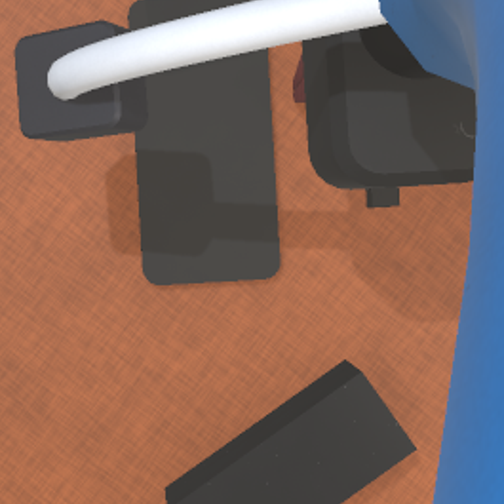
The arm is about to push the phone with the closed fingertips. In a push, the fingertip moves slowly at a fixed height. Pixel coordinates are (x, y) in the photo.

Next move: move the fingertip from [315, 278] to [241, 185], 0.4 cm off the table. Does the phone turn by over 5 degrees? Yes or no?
Yes
